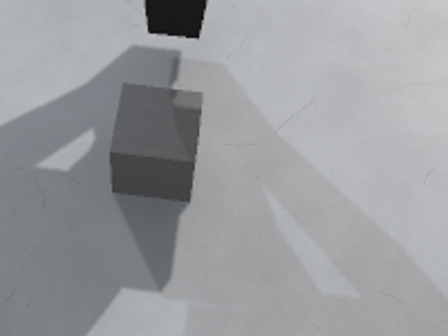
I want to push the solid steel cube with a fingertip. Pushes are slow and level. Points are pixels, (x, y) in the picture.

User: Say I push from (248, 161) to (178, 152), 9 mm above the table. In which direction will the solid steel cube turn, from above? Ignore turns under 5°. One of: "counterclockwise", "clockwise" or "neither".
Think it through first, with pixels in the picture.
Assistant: In the picture, it goes mostly left.
The center of mass is at (156, 143). Projected to the push's height, it's at (156, 150).
The push's line passes through the center of mass.
Pushing left, through the center of mass, slides it with almost no turn.
Answer: neither
